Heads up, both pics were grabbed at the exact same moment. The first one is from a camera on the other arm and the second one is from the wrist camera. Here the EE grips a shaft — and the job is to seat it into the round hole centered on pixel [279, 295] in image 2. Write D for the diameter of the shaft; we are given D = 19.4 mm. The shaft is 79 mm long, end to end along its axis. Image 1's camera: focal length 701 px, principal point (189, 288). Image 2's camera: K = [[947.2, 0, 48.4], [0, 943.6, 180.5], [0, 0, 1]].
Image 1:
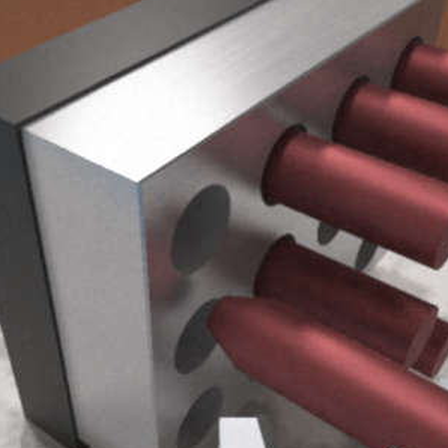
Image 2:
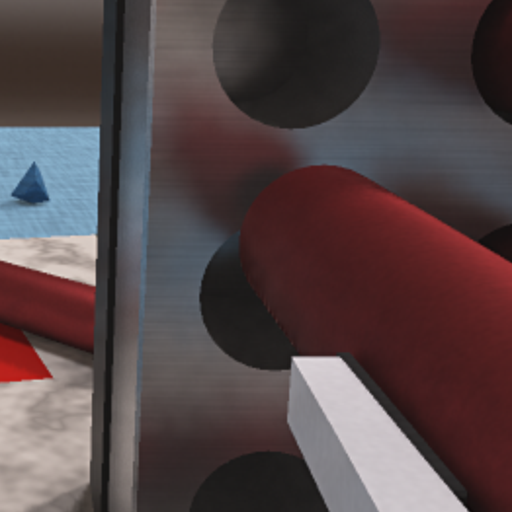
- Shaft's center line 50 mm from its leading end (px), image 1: (403, 416)
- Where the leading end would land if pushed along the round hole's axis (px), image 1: (199, 303)
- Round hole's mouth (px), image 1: (201, 336)
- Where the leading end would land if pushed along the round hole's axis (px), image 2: (280, 209)
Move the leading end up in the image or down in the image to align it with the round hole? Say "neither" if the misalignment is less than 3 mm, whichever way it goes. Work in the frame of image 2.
Down
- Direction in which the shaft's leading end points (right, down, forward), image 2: [-0.01, -0.21, 0.98]
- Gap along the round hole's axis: 6.2 mm
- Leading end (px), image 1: (219, 313)
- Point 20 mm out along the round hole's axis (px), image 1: (263, 371)
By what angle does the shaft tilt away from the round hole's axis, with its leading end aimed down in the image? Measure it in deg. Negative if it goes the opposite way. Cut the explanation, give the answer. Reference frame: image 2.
-1
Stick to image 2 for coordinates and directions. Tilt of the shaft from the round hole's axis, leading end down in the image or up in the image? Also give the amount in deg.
Up, 1°
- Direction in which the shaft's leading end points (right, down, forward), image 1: [-0.77, -0.43, 0.46]
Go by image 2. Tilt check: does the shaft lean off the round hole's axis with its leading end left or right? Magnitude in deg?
Right, 1°
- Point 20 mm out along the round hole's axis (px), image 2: (322, 346)
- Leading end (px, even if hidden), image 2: (293, 219)
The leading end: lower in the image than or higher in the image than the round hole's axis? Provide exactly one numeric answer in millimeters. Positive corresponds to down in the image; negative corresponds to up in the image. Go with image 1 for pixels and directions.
-7.4
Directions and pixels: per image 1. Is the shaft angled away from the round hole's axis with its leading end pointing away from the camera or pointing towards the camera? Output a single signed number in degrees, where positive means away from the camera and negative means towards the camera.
0
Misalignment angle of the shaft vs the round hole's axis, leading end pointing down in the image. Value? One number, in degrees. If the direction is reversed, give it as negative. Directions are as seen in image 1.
-1
